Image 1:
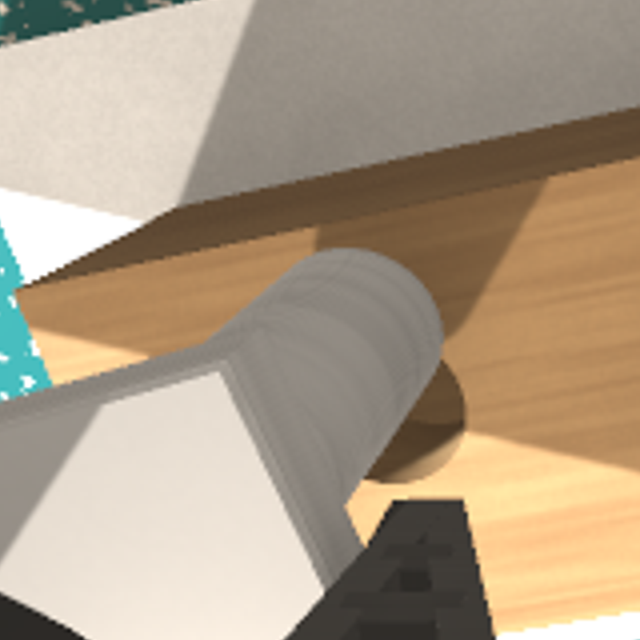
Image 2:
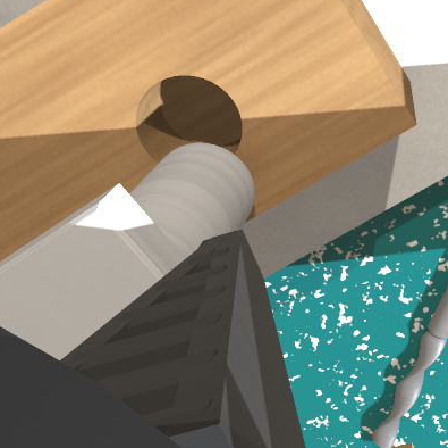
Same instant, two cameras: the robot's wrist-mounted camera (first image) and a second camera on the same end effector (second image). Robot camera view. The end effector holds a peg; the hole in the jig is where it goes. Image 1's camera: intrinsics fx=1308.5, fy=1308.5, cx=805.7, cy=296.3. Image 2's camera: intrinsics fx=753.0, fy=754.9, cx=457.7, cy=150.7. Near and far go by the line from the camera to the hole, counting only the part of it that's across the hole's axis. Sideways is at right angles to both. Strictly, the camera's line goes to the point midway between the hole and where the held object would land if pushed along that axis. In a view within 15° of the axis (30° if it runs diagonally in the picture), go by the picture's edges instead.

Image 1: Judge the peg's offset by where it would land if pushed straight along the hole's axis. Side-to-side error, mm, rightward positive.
-7.1 mm
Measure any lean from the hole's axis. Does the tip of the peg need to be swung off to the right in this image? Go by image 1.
Yes.
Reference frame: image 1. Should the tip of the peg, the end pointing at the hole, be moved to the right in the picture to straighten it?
Yes
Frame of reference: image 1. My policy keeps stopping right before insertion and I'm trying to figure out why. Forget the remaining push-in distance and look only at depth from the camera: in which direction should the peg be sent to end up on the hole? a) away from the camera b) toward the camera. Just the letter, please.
a
